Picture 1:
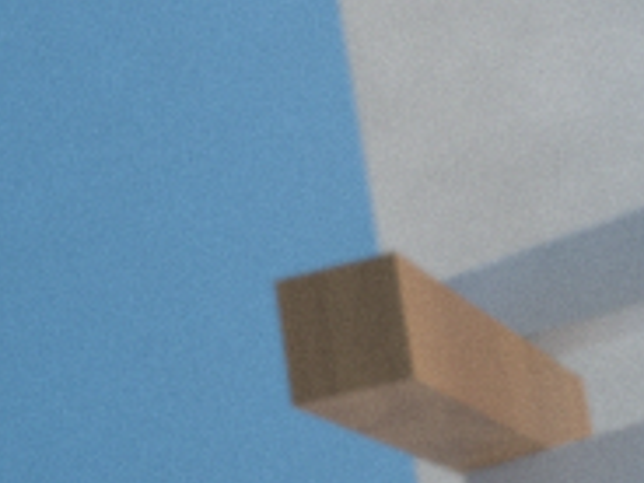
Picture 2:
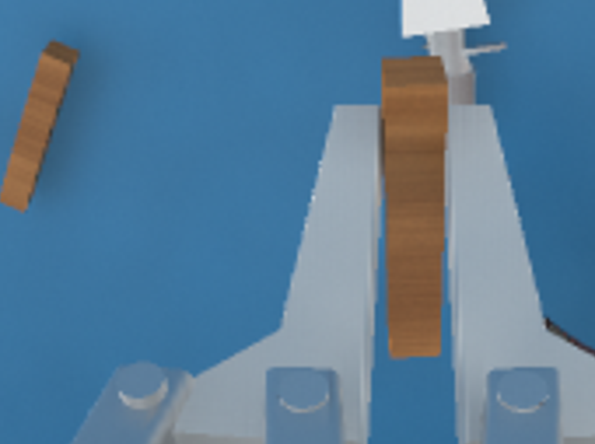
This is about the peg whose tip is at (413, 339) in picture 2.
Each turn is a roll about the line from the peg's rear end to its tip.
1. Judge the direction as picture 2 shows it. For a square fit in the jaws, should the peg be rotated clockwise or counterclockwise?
Clockwise
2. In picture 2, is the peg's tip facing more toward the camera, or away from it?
Away
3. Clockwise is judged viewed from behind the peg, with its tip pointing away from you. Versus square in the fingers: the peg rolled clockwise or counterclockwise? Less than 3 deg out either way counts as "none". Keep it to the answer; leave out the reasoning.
Counterclockwise
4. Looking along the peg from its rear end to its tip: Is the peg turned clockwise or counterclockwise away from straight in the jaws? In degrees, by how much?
Counterclockwise, 4 deg
